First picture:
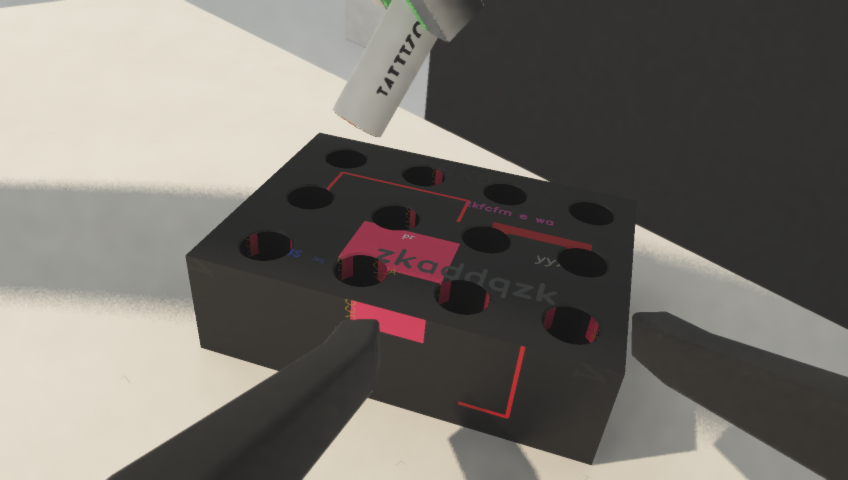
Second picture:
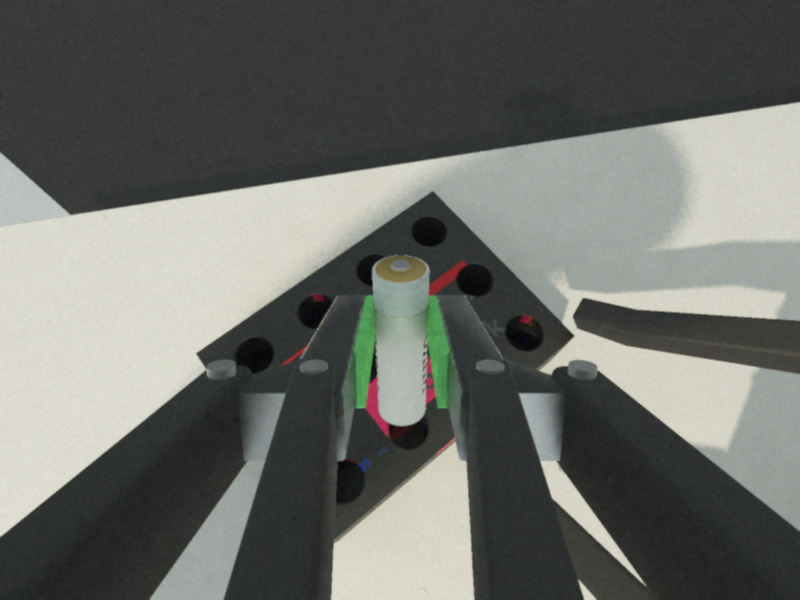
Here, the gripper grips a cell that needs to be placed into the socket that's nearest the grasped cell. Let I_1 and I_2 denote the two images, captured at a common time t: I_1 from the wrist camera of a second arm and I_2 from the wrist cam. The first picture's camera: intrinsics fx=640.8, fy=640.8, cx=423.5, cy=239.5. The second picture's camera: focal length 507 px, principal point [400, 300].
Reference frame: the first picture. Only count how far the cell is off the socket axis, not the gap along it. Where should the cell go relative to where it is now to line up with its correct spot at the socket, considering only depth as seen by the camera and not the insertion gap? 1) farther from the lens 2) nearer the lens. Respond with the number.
2
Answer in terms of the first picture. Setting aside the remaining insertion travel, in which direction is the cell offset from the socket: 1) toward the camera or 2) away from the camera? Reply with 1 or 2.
2
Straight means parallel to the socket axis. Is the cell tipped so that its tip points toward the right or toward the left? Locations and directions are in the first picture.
Its tip points toward the left.
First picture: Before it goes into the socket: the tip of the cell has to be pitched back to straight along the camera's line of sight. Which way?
Away from the lens
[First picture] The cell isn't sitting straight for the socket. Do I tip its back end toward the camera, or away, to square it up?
Toward
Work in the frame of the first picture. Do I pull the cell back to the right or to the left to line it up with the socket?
right
